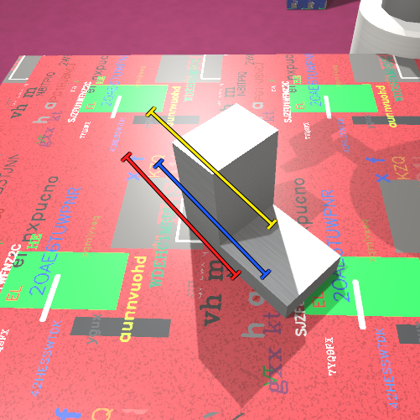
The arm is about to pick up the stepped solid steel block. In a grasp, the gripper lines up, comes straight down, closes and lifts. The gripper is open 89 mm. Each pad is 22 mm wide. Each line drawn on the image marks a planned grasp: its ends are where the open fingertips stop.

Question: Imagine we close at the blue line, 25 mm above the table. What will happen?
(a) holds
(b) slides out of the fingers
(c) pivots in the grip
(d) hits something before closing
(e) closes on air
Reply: a
